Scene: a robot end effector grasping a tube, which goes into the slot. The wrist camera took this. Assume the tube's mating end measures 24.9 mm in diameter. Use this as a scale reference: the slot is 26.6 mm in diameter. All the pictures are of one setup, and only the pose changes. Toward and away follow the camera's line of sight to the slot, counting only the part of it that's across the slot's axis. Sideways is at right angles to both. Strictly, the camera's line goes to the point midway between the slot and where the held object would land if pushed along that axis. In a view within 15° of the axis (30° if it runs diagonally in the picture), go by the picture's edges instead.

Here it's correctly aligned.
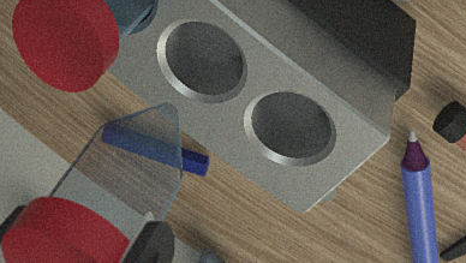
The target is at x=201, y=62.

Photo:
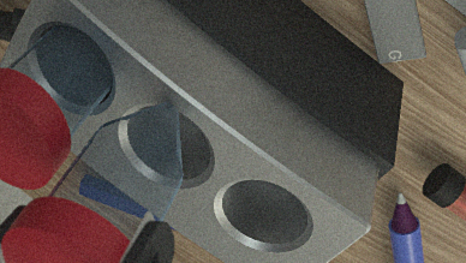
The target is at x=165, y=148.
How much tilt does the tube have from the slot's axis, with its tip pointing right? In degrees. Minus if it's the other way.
0
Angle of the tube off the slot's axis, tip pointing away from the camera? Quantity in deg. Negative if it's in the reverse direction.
0
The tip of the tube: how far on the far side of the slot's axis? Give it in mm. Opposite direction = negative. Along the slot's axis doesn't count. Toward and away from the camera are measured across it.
-13

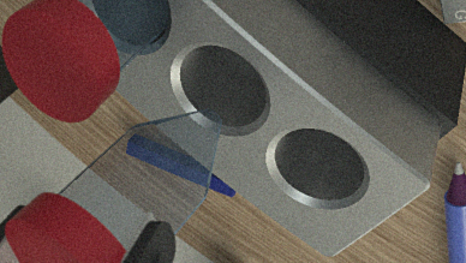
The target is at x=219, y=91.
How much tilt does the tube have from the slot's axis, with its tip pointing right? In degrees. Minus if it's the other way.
6
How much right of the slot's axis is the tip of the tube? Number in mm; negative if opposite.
3
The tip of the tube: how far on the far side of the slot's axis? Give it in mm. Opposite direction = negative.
2

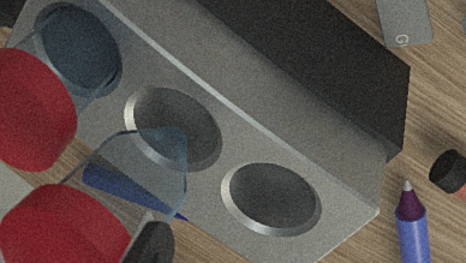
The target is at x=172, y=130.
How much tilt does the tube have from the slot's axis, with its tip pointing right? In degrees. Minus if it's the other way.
7
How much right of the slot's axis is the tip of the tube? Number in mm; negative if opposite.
2
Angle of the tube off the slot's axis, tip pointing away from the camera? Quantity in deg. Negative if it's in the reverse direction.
7

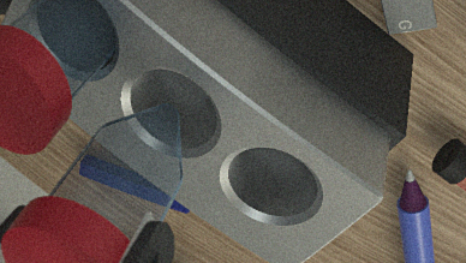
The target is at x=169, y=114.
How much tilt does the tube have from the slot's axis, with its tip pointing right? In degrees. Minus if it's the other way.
0
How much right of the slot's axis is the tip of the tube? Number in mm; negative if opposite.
0
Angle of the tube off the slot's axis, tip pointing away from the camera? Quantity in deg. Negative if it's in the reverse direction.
0
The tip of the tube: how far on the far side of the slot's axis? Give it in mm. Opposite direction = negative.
-1

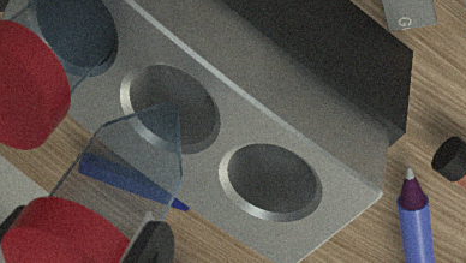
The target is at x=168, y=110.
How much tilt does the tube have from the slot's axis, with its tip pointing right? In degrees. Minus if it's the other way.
0
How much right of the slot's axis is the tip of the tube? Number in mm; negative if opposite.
0
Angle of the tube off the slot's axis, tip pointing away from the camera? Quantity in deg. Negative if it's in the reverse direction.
0
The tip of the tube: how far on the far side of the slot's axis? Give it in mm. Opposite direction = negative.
0

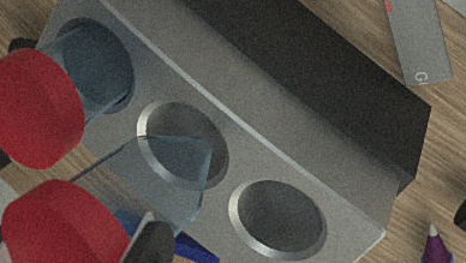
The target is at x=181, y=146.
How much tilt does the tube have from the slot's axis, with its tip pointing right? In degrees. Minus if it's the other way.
6
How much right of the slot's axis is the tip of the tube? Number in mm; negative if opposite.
4
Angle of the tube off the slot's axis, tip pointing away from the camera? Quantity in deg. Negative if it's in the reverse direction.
0
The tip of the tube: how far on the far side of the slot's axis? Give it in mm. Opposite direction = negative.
-10

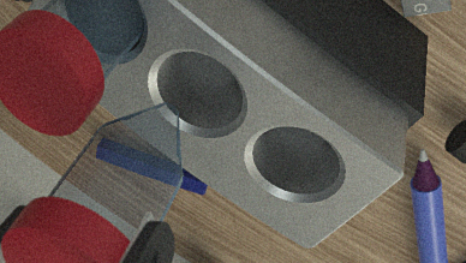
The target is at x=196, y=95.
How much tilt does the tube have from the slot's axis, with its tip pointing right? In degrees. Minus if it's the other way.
1
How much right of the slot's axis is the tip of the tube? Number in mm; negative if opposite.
-4
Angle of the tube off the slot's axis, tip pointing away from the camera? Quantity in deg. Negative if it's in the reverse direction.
1
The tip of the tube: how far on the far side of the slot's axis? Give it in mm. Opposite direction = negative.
3
